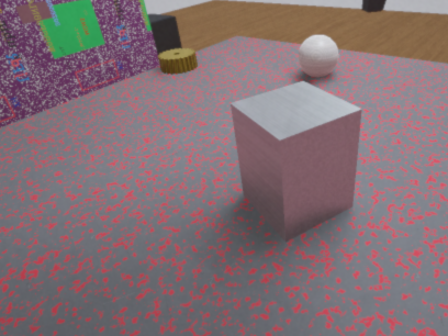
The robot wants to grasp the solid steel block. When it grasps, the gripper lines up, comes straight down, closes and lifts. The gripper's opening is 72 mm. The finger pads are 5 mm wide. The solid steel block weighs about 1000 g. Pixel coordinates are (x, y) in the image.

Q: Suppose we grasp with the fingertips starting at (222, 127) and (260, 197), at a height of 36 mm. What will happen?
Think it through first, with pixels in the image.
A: Way in: clear.
The fingers overlap it by 25 mm from their tips.
They meet a corner or a slope.
That's too steep for friction to hold.
Answer: It slips out as the fingers close.
